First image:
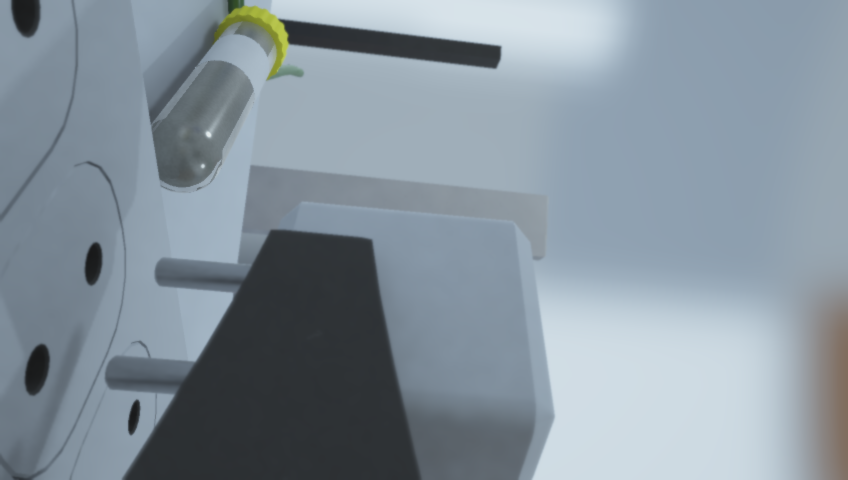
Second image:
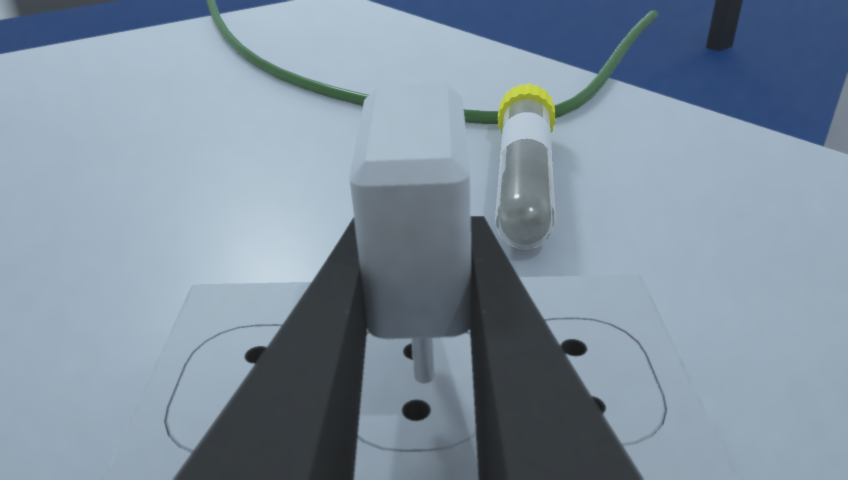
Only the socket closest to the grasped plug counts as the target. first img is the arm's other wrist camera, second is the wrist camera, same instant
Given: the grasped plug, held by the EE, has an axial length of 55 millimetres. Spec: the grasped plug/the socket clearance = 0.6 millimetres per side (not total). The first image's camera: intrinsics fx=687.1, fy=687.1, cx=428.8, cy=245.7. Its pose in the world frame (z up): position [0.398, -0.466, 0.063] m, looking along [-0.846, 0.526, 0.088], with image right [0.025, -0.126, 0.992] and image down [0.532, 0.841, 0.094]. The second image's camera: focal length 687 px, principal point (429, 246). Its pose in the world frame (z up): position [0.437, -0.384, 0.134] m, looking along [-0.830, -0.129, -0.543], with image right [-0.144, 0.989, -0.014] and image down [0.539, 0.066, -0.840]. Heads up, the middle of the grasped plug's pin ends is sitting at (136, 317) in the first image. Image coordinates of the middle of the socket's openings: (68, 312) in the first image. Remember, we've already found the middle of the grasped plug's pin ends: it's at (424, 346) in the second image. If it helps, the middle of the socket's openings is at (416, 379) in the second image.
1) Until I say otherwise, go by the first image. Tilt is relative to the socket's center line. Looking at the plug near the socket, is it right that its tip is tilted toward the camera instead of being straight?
No
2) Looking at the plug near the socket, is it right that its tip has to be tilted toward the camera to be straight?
Yes
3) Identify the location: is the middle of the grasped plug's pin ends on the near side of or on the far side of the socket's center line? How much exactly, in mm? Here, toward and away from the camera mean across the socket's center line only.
Far side, 2.8 mm
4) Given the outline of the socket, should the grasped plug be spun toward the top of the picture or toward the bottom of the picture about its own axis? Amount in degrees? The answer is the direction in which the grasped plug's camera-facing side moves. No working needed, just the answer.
Down, 1°
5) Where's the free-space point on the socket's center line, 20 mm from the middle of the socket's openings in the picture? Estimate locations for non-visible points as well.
(221, 325)
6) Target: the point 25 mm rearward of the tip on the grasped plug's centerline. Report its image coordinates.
(318, 333)
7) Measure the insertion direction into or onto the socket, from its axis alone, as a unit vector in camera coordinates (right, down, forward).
[-0.99, -0.09, -0.09]
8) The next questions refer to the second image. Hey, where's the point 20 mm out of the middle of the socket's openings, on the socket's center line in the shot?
(413, 309)
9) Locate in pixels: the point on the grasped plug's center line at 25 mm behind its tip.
(419, 255)
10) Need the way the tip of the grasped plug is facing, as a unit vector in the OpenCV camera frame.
[0.04, 0.82, 0.56]
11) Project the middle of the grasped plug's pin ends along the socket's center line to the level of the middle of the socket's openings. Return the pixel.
(425, 373)
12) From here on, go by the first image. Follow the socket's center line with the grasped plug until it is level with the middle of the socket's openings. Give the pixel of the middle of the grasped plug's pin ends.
(76, 313)
